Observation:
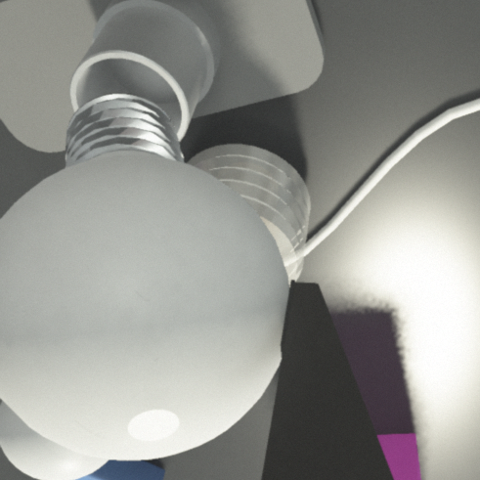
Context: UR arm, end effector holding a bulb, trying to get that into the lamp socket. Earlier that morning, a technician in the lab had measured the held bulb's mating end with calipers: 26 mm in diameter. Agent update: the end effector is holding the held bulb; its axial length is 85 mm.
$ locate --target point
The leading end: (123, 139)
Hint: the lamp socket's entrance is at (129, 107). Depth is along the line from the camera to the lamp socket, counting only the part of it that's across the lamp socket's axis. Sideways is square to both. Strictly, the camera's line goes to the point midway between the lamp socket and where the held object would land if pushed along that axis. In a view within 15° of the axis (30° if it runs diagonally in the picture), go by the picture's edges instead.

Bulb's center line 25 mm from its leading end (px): (129, 200)
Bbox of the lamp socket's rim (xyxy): [76, 58, 181, 151]
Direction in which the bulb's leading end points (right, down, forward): [-0.28, -0.67, 0.69]
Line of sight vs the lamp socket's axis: 35°
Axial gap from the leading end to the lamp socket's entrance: 20.8 mm
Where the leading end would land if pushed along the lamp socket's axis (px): (144, 95)
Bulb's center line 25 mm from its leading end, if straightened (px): (91, 203)
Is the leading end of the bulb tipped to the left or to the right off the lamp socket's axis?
Left
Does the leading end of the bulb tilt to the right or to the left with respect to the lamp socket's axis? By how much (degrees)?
15° left
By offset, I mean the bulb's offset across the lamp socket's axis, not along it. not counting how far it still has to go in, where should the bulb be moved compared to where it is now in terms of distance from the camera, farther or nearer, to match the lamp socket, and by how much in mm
farther, 5.4 mm
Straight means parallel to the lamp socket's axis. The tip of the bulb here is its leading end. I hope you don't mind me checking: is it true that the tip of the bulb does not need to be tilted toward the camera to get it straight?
No
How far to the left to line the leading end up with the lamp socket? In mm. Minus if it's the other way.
2.1
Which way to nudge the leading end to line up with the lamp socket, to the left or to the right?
Left
